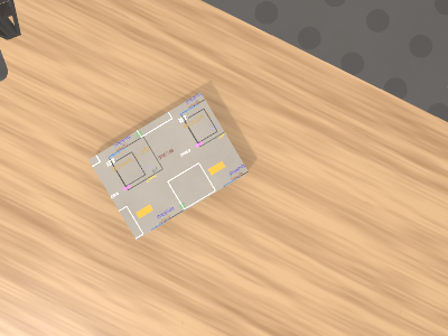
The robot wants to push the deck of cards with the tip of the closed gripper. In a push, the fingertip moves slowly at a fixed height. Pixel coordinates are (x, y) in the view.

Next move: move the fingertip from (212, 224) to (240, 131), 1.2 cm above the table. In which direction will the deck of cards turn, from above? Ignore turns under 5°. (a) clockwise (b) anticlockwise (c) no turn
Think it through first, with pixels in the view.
In the view, it goes mostly up.
The center of mass is at (169, 165).
The push's line passes right of the center of mass.
Pushing up, right of the center of mass, turns it counterclockwise.
Answer: b
